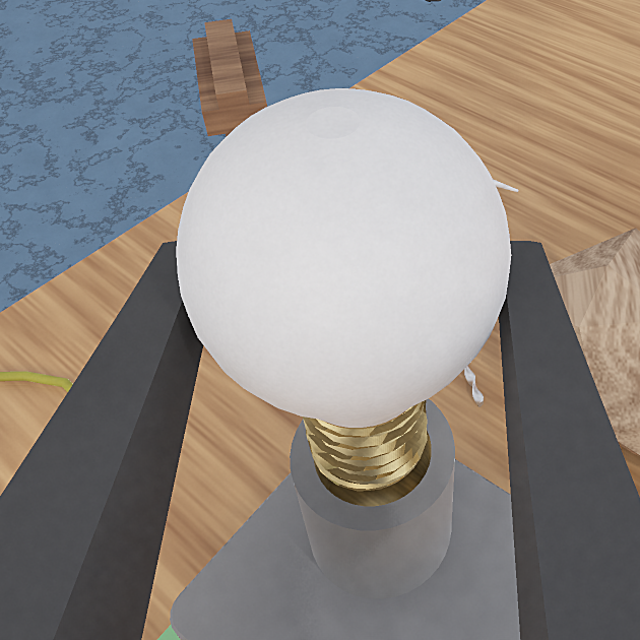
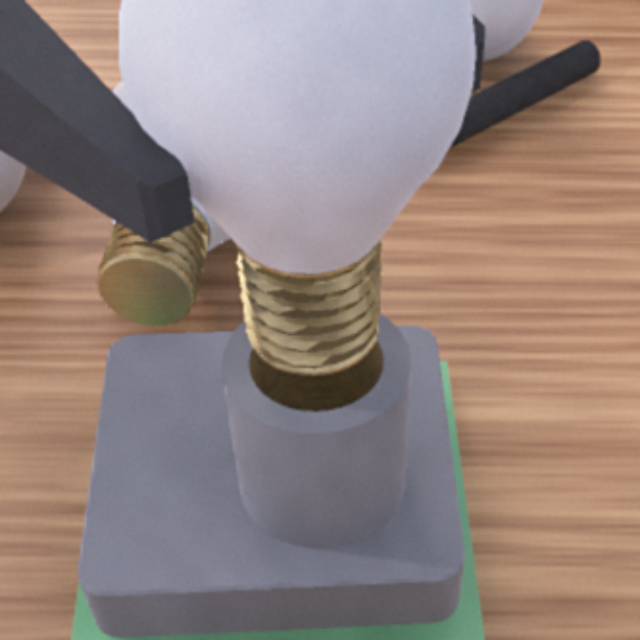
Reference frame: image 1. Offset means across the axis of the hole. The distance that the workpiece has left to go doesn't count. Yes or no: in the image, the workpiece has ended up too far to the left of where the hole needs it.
Yes

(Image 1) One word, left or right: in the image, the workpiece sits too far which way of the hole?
left

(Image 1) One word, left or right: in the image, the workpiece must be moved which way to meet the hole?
right

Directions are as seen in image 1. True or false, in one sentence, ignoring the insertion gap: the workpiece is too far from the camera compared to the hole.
False, it is not too far from the camera.
